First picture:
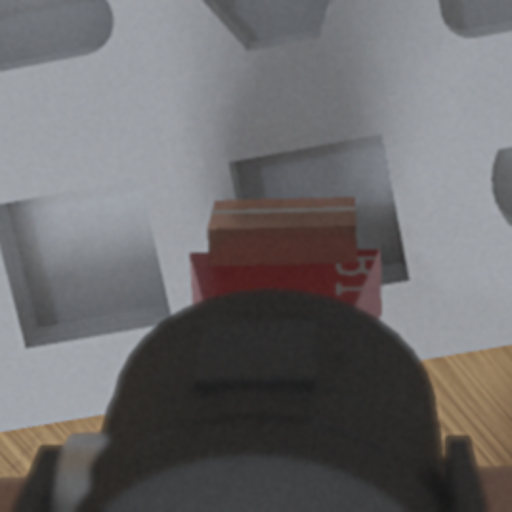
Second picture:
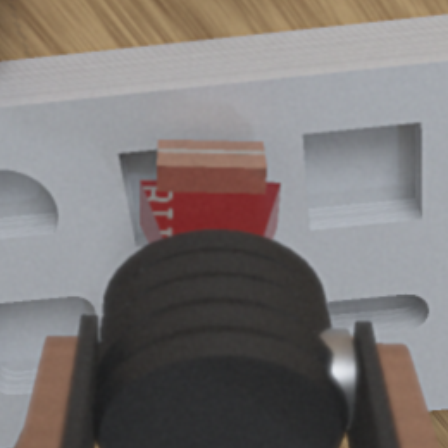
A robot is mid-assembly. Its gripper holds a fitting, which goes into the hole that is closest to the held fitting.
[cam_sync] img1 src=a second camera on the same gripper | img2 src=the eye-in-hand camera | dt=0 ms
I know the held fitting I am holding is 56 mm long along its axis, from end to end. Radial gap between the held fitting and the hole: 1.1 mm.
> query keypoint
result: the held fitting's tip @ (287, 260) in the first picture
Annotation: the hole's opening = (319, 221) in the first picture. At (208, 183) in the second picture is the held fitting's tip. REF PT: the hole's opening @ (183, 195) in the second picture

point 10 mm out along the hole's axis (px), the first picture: (319, 251)
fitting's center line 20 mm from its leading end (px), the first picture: (280, 344)
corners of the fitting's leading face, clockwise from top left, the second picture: (160, 139), (260, 141), (254, 225), (159, 224)
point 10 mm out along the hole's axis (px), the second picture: (182, 232)
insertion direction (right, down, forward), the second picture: [-0.02, -0.55, 0.83]
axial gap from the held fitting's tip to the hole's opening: 0.21 cm
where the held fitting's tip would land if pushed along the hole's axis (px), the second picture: (208, 176)
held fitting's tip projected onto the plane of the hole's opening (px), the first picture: (288, 254)
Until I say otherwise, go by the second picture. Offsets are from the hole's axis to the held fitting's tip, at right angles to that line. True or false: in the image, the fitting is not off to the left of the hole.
True
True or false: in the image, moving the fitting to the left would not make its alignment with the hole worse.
True
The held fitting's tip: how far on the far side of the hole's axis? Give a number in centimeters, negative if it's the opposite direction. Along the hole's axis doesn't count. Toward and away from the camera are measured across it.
-0.37
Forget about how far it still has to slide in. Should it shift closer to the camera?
No
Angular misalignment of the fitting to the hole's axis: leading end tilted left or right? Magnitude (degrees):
1 degree left
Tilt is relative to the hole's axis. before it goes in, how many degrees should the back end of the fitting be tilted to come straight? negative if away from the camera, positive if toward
-4°
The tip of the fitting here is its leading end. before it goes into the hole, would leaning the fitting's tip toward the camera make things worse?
no
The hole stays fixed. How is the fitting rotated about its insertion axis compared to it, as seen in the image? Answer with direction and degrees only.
clockwise 9 degrees
